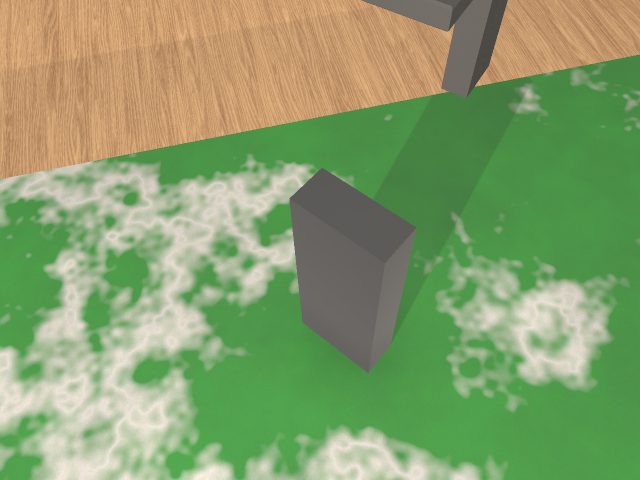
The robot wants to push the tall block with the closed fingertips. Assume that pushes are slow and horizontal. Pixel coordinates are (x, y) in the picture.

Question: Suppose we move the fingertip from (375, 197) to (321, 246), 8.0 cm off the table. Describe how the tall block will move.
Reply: It starts to tip over.
